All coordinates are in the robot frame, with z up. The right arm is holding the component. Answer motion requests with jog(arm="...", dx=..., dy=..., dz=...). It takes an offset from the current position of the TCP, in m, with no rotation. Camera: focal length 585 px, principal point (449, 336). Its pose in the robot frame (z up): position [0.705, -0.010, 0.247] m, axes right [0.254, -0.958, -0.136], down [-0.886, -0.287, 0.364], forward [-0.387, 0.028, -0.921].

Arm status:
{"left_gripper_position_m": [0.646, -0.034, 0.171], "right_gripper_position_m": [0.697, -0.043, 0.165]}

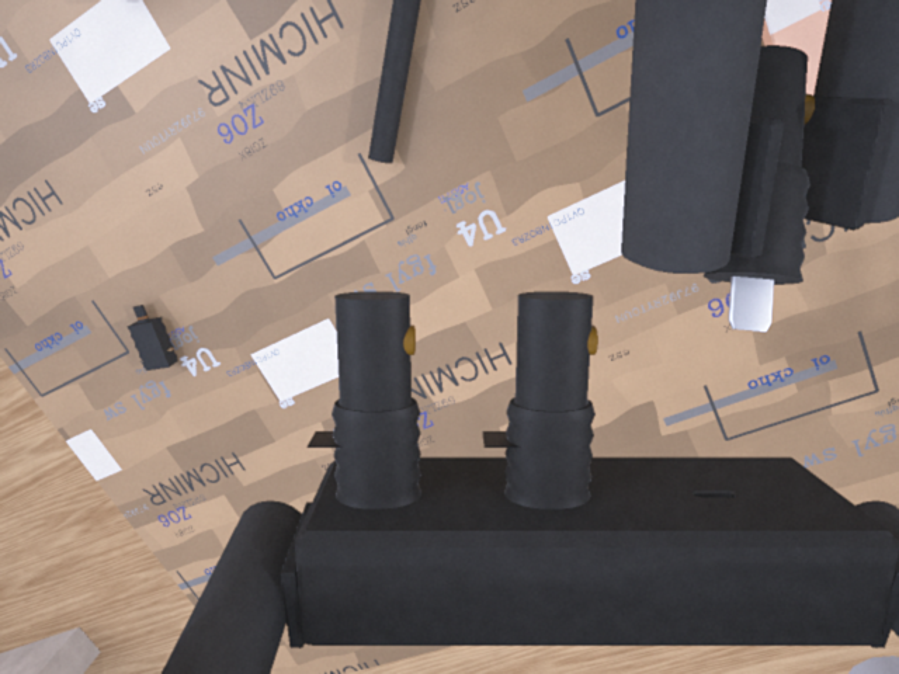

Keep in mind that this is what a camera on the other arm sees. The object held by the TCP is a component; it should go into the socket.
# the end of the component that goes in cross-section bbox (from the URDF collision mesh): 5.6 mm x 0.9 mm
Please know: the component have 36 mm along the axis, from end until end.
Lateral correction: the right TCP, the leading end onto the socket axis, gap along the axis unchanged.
jog(arm="right", dx=-0.001, dy=0.001, dz=-0.003)
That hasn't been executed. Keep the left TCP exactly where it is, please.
jog(arm="left", dx=0.000, dy=0.000, dz=0.000)
